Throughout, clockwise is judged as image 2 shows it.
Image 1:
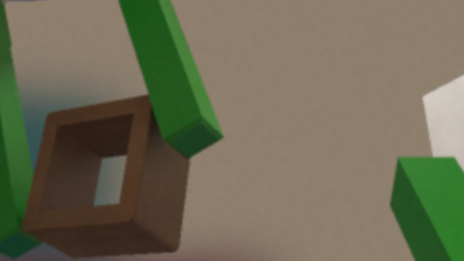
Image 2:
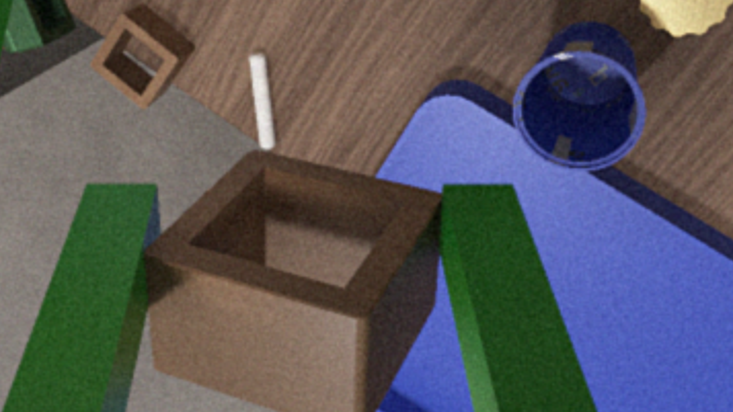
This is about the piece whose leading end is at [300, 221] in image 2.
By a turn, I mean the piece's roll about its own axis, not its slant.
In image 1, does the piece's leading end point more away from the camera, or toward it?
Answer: Toward

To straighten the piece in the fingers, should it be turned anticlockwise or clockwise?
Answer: Anticlockwise

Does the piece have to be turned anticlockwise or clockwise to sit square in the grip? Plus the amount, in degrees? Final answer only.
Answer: Anticlockwise, 25°

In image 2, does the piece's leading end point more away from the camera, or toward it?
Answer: Toward
